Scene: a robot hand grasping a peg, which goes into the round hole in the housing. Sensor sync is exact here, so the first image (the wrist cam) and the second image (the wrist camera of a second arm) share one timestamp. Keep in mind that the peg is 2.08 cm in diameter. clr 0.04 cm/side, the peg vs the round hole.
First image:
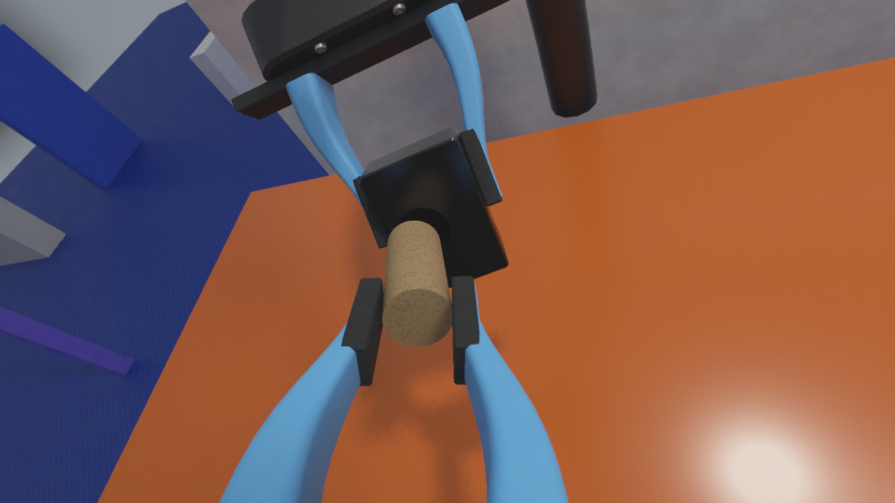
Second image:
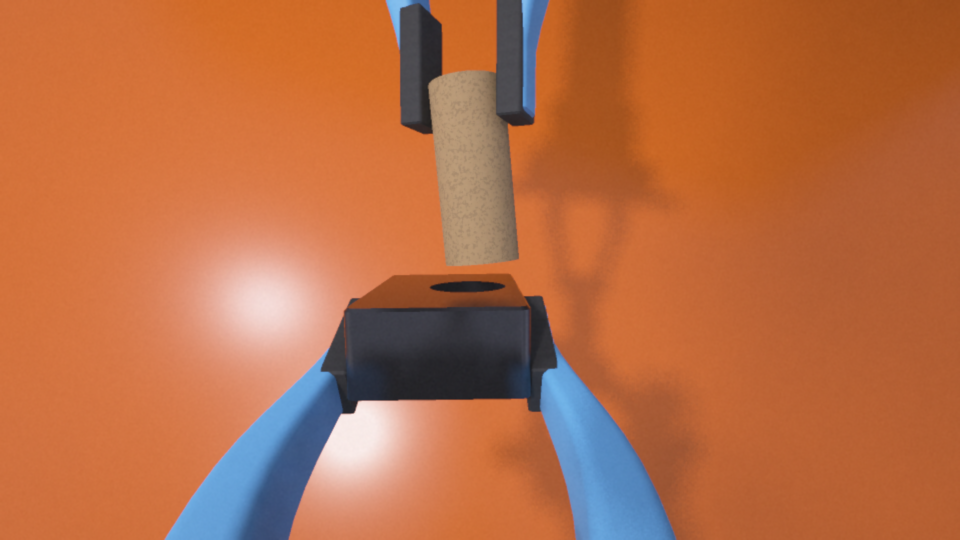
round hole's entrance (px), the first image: (424, 232)
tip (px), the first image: (414, 244)
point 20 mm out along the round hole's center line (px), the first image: (422, 255)
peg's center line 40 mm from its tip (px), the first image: (417, 302)
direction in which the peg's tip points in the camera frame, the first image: [-0.09, -0.46, 0.88]
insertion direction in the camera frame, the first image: [-0.01, -0.46, 0.89]
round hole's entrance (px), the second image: (467, 286)
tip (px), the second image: (482, 261)
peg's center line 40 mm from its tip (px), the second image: (469, 117)
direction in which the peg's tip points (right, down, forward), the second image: [0.09, 0.99, 0.08]
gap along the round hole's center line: 6.9 mm
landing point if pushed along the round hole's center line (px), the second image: (482, 285)
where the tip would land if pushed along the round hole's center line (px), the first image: (415, 237)
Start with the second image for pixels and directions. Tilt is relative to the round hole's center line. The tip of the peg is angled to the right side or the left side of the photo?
It is angled to the right side.
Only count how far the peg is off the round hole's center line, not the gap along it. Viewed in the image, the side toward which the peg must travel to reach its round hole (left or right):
Left
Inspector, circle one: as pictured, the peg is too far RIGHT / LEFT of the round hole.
Right
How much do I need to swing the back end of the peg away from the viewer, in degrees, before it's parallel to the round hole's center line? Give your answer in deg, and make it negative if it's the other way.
-2
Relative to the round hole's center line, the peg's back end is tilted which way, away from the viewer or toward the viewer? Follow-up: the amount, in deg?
away, 2°
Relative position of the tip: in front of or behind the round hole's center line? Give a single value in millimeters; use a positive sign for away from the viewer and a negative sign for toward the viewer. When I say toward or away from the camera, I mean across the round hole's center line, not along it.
0.5
